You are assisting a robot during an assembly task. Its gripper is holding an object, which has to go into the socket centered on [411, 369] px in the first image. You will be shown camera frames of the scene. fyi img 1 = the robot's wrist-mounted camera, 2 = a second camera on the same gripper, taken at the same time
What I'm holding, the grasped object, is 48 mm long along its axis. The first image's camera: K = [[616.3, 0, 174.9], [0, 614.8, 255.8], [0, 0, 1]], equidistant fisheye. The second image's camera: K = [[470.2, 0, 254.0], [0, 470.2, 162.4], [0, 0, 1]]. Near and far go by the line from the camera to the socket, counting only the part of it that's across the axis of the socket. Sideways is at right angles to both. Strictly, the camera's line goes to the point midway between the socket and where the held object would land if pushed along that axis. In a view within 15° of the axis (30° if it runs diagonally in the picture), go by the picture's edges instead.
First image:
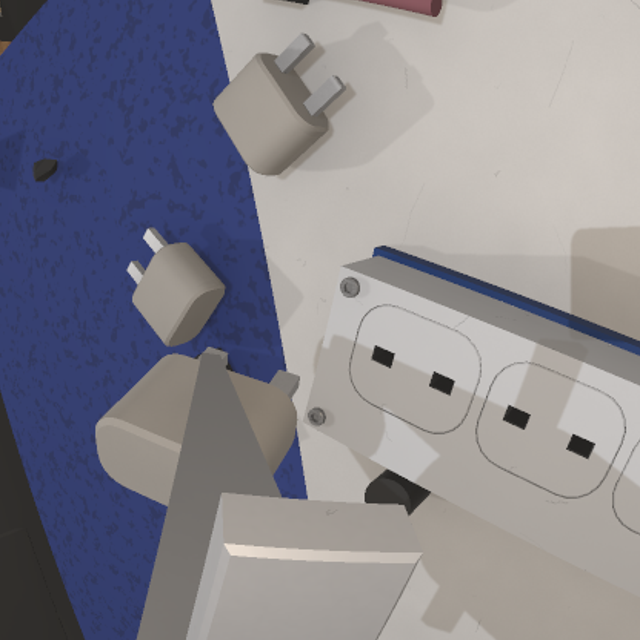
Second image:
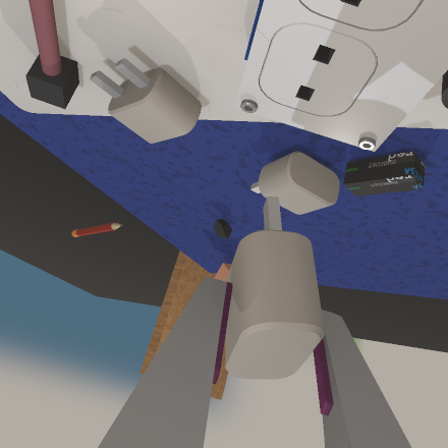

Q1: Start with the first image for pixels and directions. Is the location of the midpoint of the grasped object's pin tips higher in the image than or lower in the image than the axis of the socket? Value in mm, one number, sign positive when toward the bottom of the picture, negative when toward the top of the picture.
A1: -23.0
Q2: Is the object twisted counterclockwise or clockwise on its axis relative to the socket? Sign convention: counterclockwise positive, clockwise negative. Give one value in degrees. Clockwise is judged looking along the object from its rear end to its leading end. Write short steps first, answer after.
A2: Across its leading end, its midline runs from [209, 351] to [300, 380]
Matched to the socket, that would run from [209, 351] to [300, 380]
So it's rolled about 0°
Answer: 0
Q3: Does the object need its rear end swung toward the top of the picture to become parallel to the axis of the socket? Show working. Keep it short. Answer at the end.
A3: Leading end at [253, 365]
30 mm back along its center line: [202, 430]
If it were straight, that would be at [177, 395]
The difference has a component of 42.3 px toward the bottom of the picture
At about 4.0 px/mm, that's 42.3 / 4.0 = 10.6 mm
Its rear end leans asin(10.6 / 30) = 21° that way, so its leading end points toward the top of the picture
Answer: Yes
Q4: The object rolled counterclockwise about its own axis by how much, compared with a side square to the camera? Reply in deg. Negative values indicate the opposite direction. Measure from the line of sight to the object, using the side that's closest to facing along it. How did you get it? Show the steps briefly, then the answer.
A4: Across its leading end, its midline runs from [209, 351] to [300, 380]
Square to the camera, that would run from [213, 335] to [293, 395]
So it's rolled about 25° counterclockwise
Answer: +25
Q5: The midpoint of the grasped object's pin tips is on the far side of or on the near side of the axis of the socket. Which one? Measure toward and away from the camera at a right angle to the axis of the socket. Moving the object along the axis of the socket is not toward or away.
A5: Far side
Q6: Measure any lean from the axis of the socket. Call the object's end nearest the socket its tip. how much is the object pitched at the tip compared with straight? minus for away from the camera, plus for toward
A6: -2°
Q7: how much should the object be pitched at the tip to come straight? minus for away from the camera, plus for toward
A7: +2°
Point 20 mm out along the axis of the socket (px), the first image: [383, 388]
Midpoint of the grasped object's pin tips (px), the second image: [263, 220]
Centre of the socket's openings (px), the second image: [313, 75]
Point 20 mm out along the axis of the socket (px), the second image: [303, 121]
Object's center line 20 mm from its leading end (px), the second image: [266, 270]
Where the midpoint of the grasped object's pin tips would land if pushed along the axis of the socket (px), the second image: [288, 118]
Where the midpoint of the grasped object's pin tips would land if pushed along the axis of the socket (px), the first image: [336, 331]
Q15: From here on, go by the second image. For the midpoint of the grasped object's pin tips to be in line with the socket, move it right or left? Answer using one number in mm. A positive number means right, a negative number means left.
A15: +5.4
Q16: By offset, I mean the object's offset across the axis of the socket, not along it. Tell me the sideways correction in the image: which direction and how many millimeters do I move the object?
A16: Right, 5.4 mm
